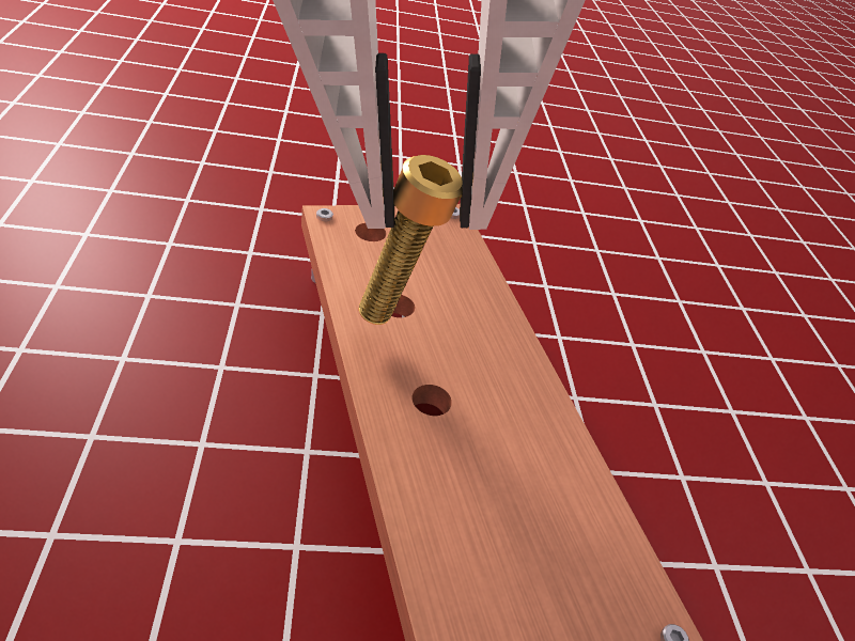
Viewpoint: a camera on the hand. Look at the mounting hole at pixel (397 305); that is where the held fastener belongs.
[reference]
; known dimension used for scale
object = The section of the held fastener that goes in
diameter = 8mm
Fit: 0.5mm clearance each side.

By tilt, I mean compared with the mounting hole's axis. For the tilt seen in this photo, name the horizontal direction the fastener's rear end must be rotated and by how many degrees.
Left, 10°
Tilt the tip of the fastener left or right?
Right
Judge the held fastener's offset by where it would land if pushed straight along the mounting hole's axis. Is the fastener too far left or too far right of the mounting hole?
left
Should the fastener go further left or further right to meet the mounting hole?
right
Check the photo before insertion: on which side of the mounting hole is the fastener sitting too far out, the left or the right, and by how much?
The left, 5 mm
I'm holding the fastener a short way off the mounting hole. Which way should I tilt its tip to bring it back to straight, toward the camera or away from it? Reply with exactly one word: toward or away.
toward
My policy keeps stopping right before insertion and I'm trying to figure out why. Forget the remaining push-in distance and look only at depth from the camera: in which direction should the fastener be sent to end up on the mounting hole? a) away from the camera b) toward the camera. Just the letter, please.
a
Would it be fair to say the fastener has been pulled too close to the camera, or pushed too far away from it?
pulled
